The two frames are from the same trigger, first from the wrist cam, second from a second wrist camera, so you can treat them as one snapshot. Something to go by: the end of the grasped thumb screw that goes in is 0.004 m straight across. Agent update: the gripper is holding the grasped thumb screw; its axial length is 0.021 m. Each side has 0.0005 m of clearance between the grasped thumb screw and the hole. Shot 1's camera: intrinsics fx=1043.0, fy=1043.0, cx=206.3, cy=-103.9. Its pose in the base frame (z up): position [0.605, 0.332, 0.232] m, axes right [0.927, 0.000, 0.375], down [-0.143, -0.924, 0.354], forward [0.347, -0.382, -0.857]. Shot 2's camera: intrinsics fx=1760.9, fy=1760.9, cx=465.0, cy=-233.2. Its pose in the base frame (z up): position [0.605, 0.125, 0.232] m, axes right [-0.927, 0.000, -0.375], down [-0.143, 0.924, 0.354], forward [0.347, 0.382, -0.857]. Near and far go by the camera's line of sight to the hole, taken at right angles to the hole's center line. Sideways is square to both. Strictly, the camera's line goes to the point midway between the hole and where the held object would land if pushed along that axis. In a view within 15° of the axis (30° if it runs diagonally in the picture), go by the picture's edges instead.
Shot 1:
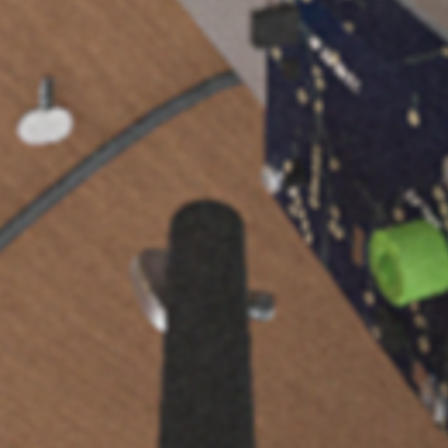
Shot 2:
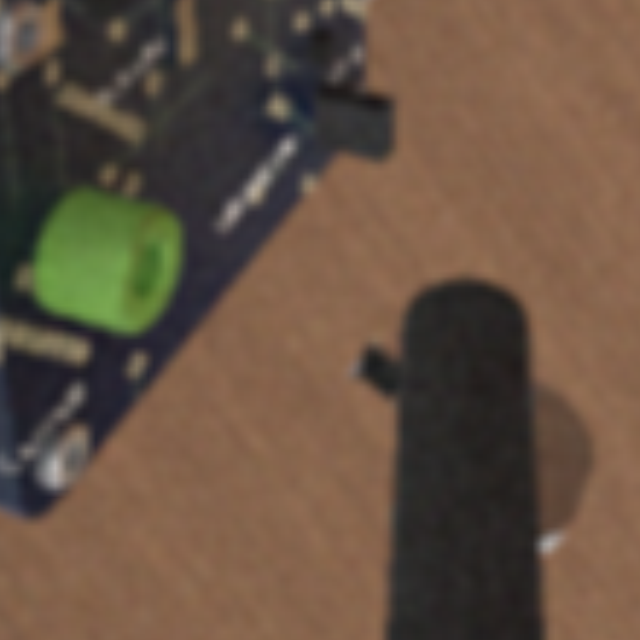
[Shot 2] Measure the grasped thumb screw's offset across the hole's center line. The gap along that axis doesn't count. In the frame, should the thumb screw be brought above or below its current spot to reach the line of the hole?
Above

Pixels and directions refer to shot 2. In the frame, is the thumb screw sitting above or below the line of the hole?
Below

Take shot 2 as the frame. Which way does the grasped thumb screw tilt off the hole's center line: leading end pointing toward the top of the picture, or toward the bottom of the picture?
up

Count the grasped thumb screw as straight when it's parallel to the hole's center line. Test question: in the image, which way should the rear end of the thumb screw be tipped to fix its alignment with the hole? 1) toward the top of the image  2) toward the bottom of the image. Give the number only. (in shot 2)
1

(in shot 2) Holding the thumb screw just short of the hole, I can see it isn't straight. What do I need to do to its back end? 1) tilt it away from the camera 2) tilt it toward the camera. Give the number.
2

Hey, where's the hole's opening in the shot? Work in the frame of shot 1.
(386, 268)

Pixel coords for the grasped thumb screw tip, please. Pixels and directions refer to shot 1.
(267, 306)

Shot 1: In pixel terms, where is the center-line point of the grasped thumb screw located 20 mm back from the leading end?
(143, 286)

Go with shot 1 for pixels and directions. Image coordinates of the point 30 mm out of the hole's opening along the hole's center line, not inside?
(198, 326)

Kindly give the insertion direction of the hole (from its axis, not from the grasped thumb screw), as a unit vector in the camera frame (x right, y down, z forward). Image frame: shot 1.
[0.93, -0.14, 0.35]

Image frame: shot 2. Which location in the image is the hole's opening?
(151, 271)

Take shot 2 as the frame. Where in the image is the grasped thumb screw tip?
(360, 356)

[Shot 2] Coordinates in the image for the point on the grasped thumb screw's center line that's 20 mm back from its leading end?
(570, 497)

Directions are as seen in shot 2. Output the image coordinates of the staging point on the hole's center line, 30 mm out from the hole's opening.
(479, 363)

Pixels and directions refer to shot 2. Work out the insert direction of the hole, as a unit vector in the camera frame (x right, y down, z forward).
[-0.93, -0.14, 0.35]

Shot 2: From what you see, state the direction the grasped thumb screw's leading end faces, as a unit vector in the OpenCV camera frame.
[-0.84, -0.53, 0.10]

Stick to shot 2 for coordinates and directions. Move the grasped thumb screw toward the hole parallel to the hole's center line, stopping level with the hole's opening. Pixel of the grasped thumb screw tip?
(143, 294)

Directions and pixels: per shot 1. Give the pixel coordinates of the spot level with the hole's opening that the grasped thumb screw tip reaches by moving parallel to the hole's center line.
(392, 267)
